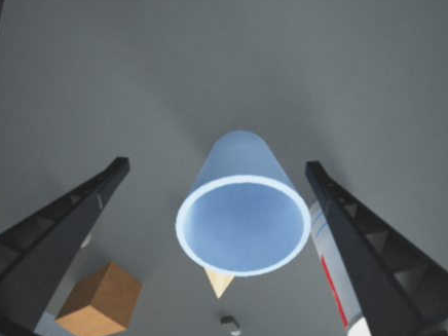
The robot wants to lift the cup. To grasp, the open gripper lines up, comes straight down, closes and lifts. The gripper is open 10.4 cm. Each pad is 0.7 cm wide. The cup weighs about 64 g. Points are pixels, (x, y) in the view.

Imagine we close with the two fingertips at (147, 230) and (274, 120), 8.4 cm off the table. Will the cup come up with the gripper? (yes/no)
no
